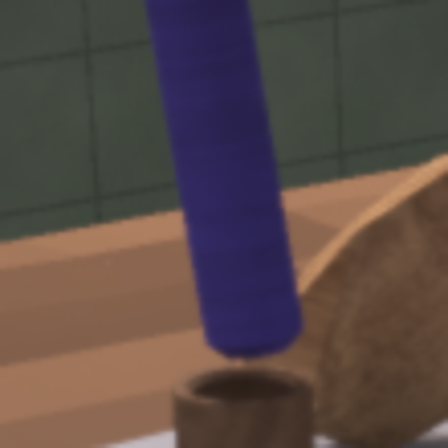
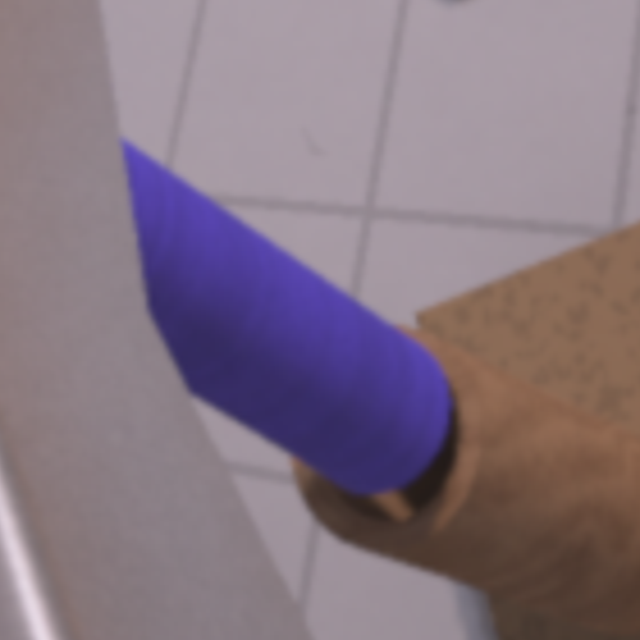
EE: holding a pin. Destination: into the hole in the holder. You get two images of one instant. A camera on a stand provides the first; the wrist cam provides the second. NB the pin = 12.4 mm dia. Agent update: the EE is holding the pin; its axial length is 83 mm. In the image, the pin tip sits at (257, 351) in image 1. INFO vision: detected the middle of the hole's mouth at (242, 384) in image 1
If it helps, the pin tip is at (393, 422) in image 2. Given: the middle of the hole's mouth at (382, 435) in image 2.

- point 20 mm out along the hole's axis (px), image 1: (234, 224)
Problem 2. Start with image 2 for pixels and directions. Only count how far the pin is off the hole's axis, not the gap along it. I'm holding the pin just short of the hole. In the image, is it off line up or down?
up
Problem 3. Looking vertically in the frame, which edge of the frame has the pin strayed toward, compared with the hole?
The top edge
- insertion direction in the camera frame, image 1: [0.03, 0.90, 0.43]
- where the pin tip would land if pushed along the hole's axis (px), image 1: (259, 378)
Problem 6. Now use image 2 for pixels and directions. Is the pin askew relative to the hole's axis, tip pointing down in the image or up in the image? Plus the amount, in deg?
down, 7°
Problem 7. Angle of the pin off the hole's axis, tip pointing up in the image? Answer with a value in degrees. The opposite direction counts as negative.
-7
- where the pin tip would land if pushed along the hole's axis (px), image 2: (416, 432)
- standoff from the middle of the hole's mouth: 3 mm
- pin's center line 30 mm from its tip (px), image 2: (158, 270)
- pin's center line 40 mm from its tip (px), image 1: (201, 25)
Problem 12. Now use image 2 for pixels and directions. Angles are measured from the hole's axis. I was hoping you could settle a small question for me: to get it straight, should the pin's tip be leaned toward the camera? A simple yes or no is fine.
No
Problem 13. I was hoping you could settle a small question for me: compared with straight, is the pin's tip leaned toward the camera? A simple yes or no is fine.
Yes
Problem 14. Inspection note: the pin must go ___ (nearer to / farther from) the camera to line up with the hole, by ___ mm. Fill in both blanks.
Farther from, 3 mm
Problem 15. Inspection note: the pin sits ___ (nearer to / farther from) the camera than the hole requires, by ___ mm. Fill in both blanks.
Nearer to, 3 mm
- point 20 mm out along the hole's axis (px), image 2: (239, 376)
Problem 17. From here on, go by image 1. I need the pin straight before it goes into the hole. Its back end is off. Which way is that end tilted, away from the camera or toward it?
Away from the camera.
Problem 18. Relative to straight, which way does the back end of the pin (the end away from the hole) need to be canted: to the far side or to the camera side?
Camera side
